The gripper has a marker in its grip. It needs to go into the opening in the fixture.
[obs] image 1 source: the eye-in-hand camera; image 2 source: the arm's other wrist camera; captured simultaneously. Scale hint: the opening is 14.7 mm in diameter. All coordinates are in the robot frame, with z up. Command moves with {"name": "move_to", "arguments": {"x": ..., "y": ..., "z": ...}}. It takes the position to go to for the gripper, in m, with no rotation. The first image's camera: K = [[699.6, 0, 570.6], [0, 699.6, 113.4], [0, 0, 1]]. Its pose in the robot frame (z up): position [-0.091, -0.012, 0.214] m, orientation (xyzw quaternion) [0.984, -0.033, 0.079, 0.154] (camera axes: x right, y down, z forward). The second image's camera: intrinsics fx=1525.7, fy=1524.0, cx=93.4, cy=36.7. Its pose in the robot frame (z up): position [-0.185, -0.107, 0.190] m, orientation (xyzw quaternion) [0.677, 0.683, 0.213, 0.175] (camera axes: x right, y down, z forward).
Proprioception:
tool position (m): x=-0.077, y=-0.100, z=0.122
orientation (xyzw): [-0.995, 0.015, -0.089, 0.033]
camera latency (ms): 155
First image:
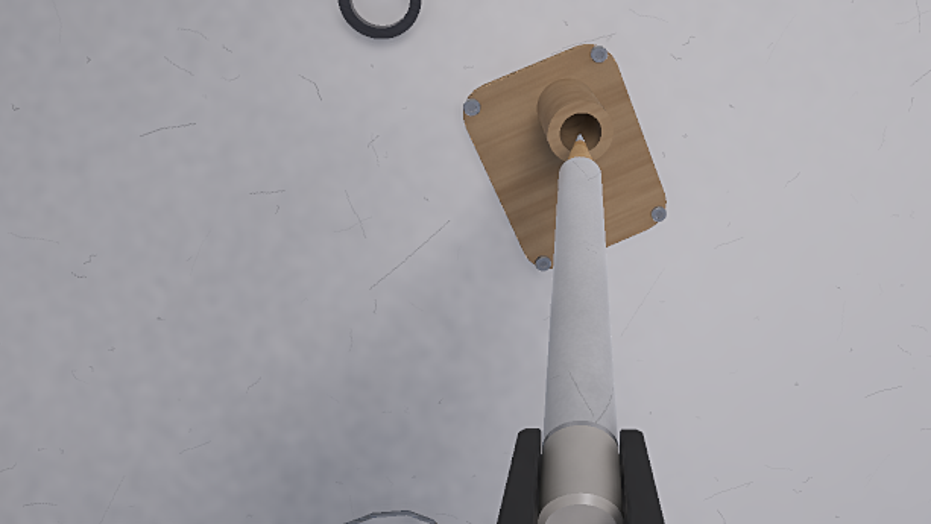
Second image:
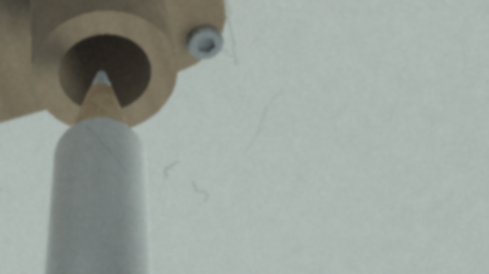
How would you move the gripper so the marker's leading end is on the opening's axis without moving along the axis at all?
{"name": "move_to", "arguments": {"x": -0.076, "y": -0.099, "z": 0.122}}
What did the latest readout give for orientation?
[-0.995, 0.015, -0.089, 0.033]
